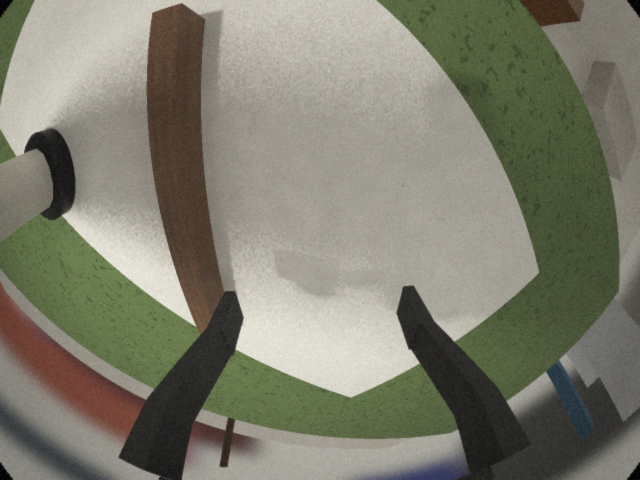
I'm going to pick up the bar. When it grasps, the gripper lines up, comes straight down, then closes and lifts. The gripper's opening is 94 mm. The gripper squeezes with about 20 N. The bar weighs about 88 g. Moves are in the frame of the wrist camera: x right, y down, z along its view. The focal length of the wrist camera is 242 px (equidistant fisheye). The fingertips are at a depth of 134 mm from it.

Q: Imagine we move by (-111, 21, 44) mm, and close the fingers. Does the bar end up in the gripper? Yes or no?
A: Yes
